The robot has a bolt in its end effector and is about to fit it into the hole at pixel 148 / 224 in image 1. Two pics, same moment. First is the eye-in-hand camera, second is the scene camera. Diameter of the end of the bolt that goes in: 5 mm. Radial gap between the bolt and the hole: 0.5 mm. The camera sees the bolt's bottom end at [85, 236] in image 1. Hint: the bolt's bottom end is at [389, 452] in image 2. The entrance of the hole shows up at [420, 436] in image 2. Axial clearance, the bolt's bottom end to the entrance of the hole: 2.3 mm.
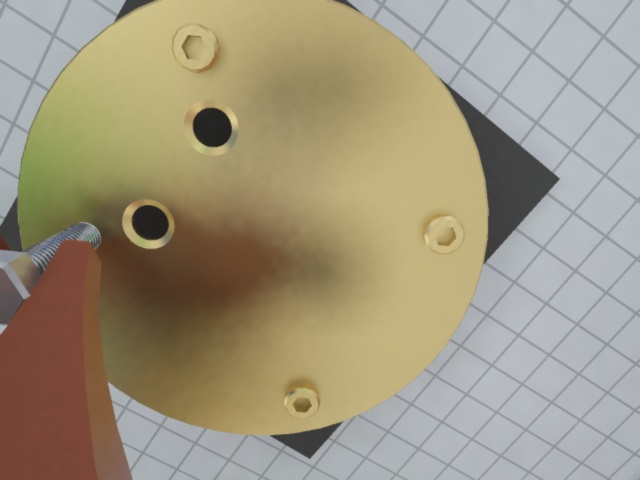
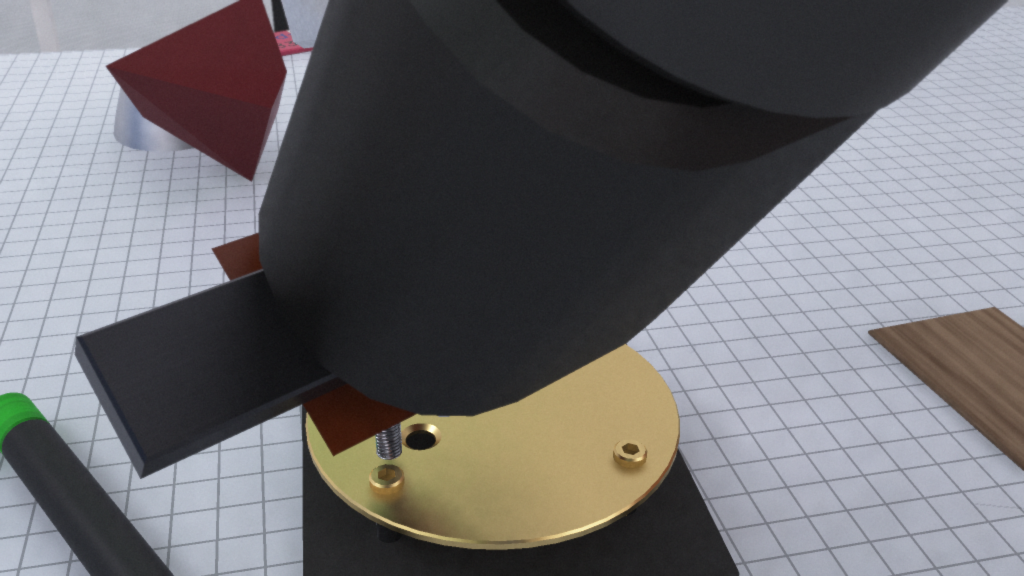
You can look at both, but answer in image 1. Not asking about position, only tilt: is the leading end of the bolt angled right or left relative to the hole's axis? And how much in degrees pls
0°

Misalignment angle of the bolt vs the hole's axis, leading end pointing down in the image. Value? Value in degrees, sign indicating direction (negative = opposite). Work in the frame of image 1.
1

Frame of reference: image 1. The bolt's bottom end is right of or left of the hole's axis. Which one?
Left

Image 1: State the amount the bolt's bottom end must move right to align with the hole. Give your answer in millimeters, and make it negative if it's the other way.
9.1

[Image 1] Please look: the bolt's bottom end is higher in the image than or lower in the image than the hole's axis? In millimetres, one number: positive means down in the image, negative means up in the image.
1.3

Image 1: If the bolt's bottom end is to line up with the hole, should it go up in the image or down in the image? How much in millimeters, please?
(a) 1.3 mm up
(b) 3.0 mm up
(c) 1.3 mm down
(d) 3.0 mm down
a

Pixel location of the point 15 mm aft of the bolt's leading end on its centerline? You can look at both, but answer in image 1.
[29, 270]

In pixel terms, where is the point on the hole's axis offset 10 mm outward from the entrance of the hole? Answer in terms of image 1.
[124, 243]

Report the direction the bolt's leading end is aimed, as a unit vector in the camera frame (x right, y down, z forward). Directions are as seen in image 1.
[-0.01, -0.29, 0.96]

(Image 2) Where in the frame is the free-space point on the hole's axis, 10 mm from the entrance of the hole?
[419, 396]

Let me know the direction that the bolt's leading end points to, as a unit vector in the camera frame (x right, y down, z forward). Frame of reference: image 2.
[-0.01, 0.86, 0.52]

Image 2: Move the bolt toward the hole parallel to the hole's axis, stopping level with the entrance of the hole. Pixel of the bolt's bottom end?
[390, 461]

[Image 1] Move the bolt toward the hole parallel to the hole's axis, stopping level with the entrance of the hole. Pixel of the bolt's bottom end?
[92, 232]
